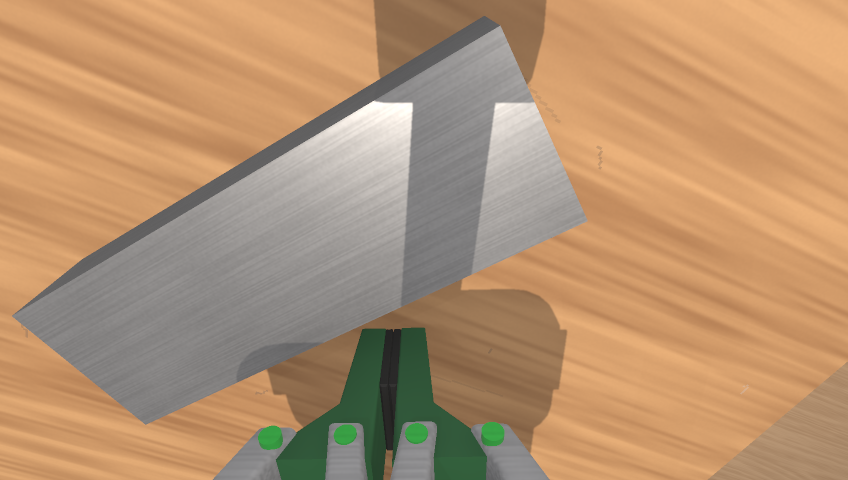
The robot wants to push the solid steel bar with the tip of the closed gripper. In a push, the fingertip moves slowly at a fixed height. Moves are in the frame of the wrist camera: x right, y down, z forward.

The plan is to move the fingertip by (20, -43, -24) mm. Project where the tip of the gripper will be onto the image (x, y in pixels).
(477, 198)

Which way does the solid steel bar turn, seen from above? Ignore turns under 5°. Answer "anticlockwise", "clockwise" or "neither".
anticlockwise
